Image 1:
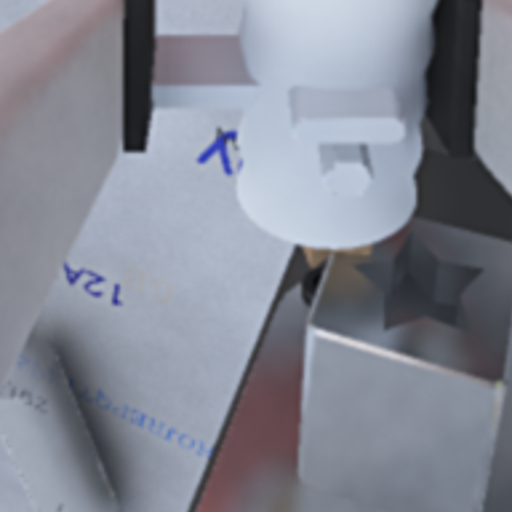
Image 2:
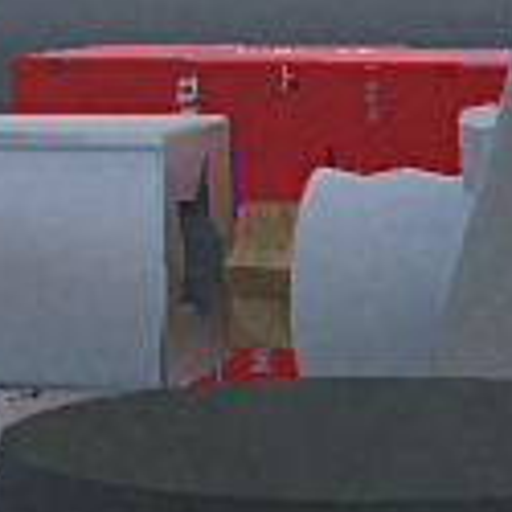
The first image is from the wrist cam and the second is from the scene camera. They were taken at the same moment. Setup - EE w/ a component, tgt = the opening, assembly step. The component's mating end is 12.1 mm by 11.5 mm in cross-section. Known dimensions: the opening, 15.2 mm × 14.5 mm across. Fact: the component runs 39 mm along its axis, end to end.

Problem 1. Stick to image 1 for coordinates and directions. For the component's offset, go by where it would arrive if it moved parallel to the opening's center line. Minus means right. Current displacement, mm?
11.6 mm
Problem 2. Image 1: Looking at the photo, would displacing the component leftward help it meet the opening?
No
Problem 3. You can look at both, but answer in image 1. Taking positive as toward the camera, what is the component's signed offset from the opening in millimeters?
-5.5 mm
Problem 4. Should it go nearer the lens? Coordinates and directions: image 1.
Yes
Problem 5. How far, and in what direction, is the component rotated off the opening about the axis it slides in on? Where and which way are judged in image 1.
21 degrees counterclockwise
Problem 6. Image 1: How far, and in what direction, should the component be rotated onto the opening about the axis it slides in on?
21 degrees clockwise
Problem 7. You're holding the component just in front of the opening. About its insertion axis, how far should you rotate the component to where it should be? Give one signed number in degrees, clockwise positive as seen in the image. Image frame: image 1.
+21°
